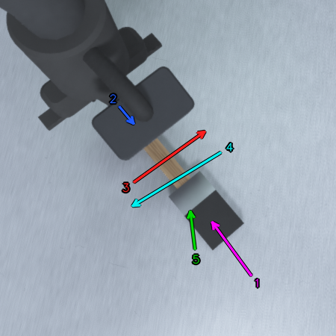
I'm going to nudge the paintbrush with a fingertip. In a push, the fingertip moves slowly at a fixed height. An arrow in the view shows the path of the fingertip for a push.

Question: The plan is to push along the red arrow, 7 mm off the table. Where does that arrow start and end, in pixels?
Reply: From [134, 182] to [204, 131]

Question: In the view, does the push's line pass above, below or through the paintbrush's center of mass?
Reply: Above it

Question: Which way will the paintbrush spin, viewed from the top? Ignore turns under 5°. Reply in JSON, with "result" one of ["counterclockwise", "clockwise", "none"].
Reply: {"result": "clockwise"}
